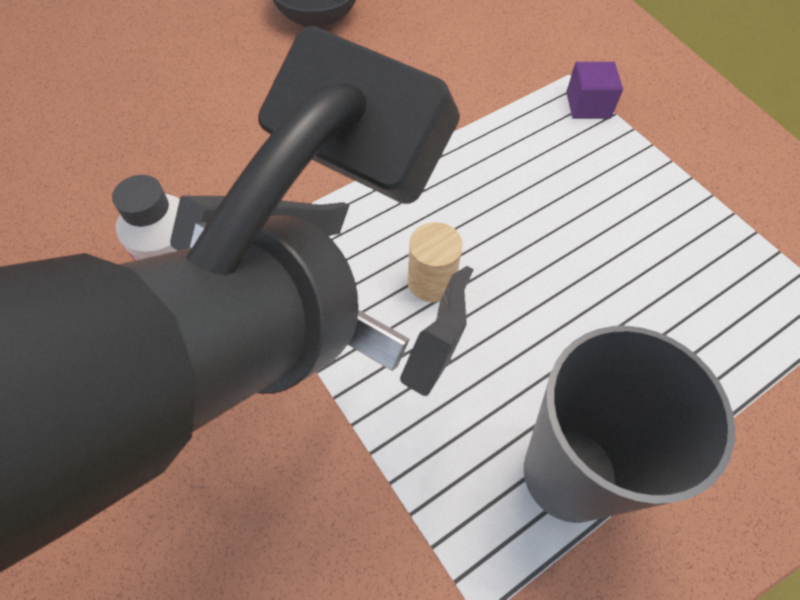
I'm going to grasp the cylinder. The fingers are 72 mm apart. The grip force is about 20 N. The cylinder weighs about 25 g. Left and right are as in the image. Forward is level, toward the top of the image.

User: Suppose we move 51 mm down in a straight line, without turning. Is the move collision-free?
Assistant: Yes.
